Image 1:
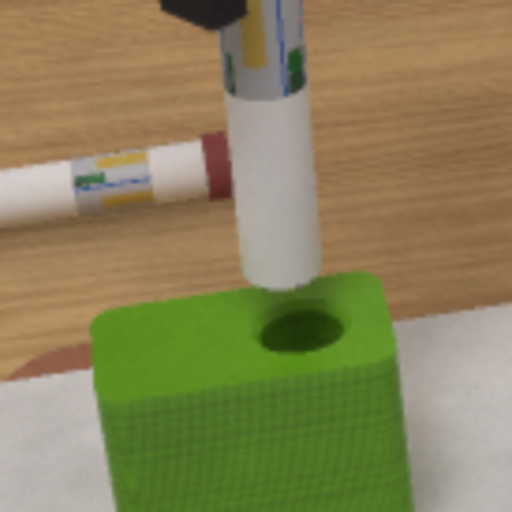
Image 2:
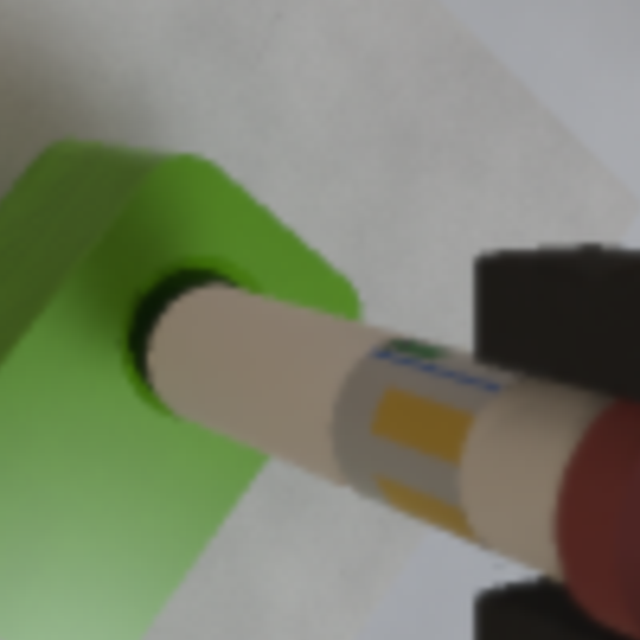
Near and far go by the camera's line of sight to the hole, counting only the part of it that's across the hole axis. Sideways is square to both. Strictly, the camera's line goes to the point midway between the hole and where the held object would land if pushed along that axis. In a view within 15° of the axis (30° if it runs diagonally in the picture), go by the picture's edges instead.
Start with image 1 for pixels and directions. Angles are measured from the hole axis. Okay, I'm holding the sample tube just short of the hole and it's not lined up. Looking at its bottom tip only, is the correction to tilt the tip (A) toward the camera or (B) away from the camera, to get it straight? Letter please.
A

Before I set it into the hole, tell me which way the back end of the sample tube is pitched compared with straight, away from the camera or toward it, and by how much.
Toward the camera by 3.1°

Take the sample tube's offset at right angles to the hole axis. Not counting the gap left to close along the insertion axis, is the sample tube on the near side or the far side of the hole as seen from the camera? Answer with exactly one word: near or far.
far

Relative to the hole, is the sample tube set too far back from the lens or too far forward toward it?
Too far back from the lens, 3 mm.

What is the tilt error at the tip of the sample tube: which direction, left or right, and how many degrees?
Left, 2.0°

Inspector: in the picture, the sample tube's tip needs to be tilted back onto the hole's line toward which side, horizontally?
Right

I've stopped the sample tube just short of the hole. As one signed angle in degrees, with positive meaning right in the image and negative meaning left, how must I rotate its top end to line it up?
-2.0°

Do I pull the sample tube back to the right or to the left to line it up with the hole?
right
